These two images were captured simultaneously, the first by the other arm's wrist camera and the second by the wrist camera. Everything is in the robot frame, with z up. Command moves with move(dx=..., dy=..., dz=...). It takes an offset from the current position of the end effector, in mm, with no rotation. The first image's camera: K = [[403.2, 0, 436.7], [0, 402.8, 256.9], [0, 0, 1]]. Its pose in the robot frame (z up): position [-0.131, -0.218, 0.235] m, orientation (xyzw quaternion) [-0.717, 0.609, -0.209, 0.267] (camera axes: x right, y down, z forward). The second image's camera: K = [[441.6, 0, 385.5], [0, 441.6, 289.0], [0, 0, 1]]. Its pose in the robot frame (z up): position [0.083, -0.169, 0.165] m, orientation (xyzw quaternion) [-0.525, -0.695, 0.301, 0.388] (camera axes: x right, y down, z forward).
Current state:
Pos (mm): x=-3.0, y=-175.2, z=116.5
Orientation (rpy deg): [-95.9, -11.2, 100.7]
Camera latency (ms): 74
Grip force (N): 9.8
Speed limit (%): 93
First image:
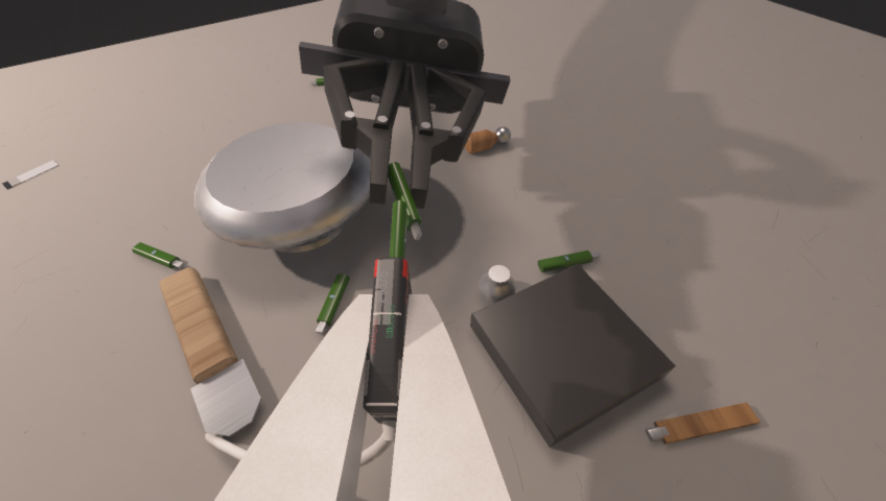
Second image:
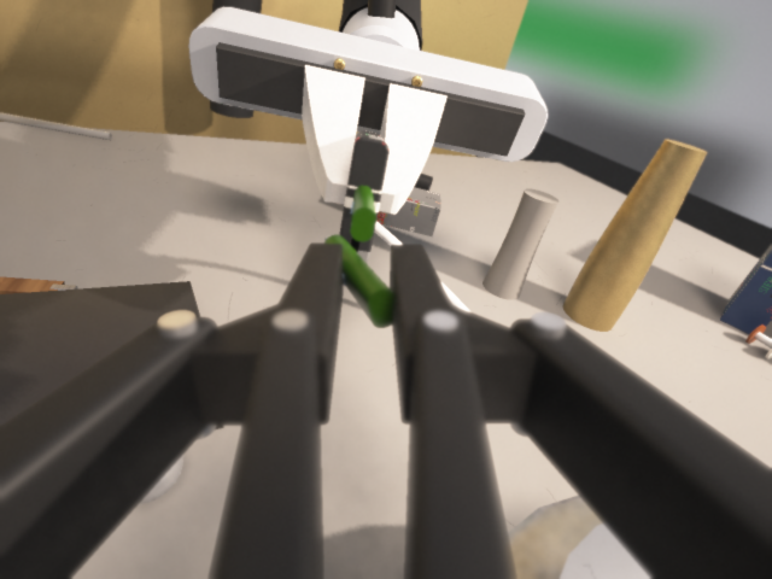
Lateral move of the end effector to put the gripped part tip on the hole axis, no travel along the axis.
move(dx=-0.1, dy=7.7, dz=-6.3)
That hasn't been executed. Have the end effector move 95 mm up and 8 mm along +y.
move(dx=0.0, dy=8.0, dz=95.0)
